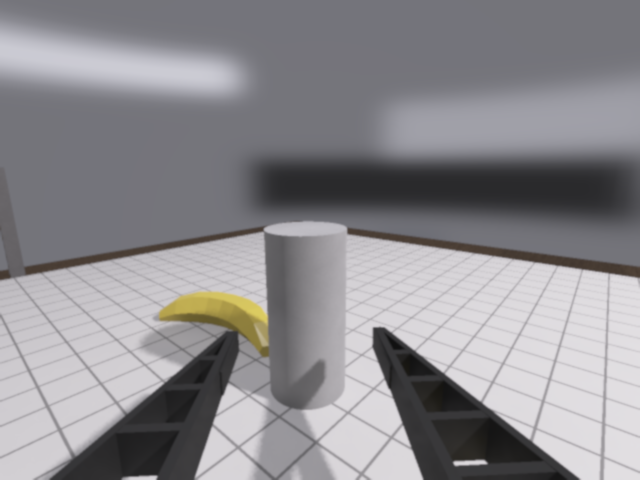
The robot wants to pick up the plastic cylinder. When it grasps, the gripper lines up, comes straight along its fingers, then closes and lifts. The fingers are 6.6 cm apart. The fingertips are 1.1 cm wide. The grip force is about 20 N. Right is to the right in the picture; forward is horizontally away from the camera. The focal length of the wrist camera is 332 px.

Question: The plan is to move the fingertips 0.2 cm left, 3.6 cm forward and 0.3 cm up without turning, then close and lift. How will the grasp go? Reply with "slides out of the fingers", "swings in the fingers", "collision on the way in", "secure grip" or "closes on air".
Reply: secure grip

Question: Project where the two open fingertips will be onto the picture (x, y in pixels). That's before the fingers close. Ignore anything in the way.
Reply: [250, 305] and [360, 303]

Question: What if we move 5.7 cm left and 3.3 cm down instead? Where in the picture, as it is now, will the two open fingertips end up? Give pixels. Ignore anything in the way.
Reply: [130, 401] and [260, 396]

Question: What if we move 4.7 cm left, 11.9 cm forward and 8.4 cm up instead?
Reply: [208, 167] and [292, 167]

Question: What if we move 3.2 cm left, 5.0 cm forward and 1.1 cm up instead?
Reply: [206, 285] and [310, 283]
